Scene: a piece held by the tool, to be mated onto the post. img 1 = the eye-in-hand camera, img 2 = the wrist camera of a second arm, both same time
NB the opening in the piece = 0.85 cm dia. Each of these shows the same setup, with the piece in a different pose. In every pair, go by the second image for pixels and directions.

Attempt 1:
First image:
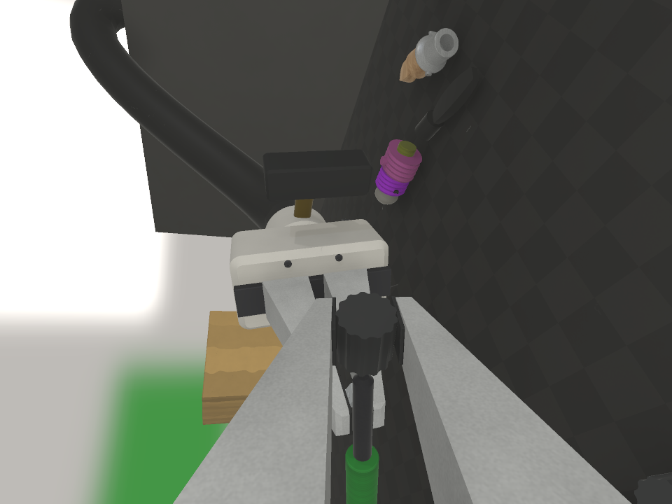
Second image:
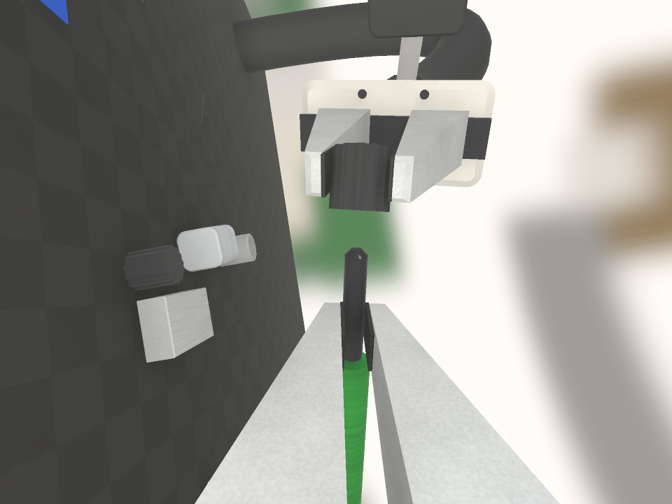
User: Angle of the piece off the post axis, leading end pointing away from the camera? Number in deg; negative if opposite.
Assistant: -14
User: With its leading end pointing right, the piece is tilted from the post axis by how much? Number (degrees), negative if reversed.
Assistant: -1
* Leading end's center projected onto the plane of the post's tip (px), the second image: (357, 247)

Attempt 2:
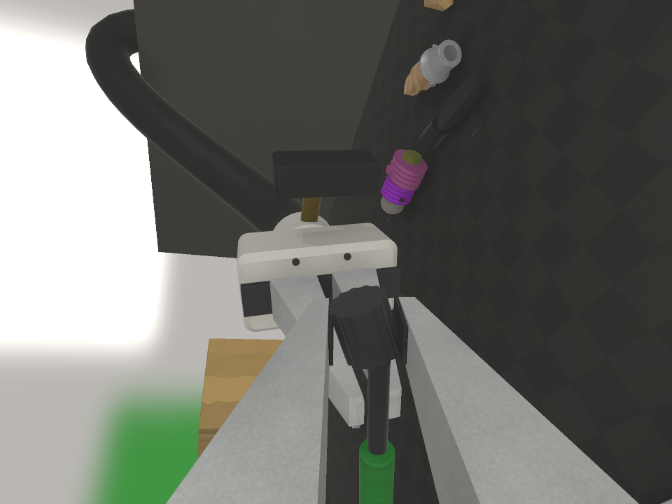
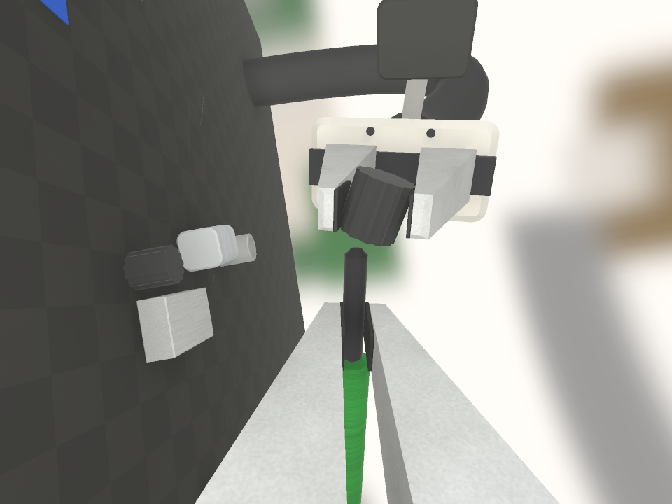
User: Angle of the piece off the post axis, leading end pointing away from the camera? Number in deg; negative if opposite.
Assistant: 3
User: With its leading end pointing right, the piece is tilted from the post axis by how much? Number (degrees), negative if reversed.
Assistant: -16
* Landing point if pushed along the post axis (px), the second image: (365, 246)

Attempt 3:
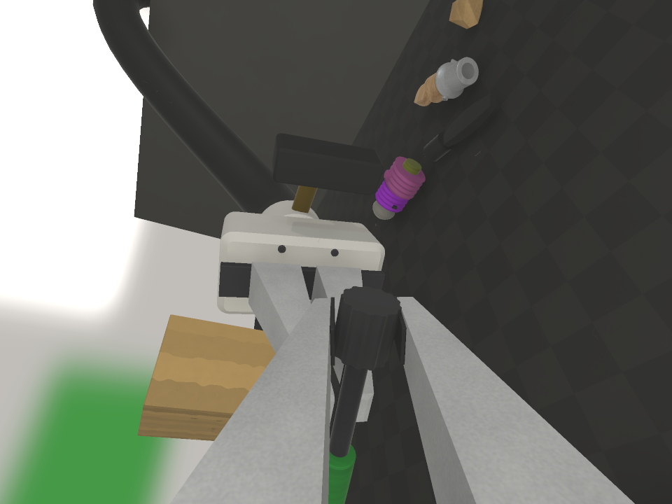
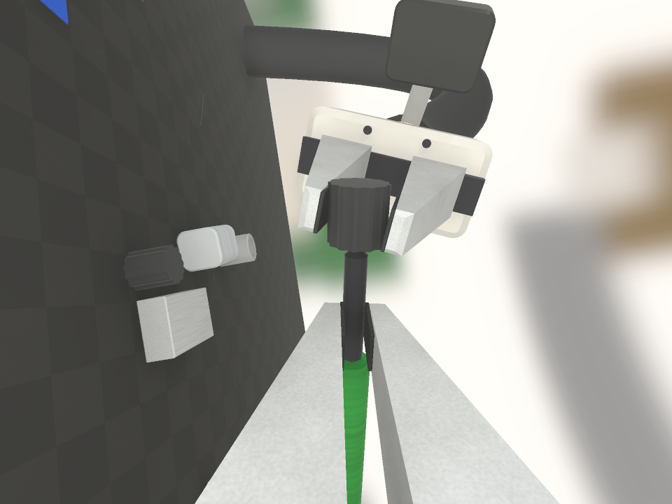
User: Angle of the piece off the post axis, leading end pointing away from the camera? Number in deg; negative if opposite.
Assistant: 0
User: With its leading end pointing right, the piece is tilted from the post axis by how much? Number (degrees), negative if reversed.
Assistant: 0
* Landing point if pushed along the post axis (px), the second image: (356, 249)

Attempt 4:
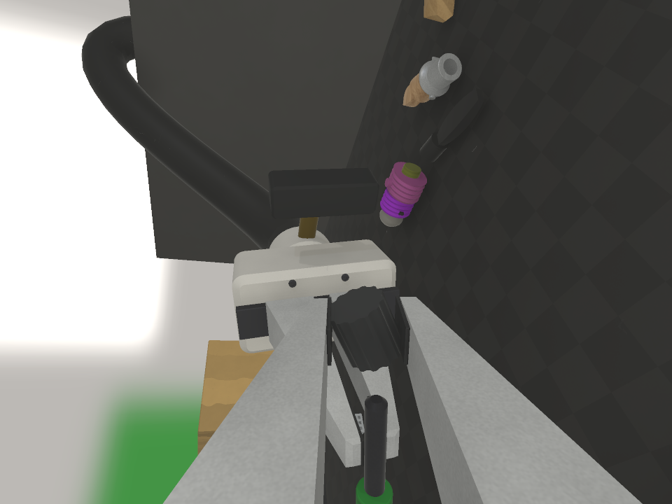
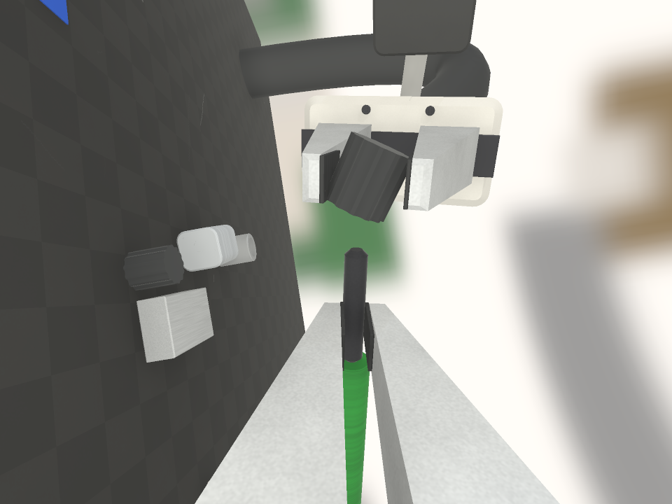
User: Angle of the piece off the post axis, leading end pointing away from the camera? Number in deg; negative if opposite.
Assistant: 1
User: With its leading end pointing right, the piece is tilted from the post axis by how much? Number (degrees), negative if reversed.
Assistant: -22
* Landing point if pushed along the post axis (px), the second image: (352, 255)
